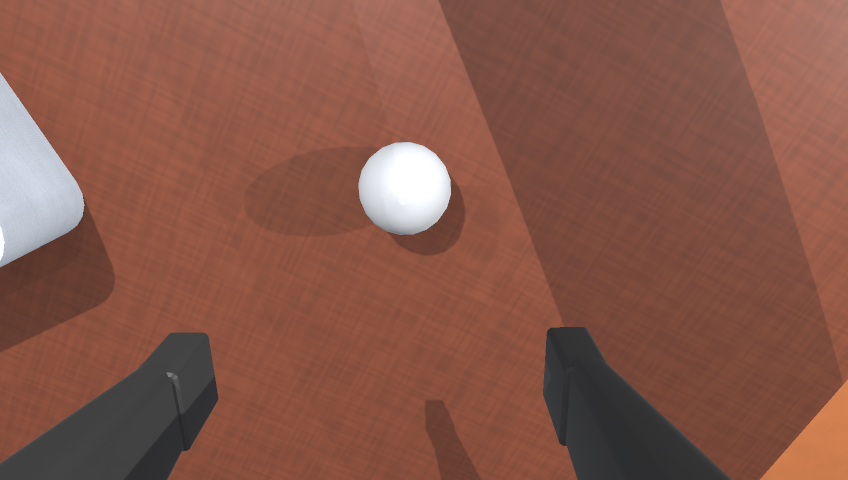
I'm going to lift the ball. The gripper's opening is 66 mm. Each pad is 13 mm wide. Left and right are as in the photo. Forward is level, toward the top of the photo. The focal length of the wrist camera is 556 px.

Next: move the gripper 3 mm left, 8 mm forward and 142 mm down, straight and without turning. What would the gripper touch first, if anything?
Nothing

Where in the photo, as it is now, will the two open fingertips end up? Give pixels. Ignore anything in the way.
(321, 174) and (472, 172)
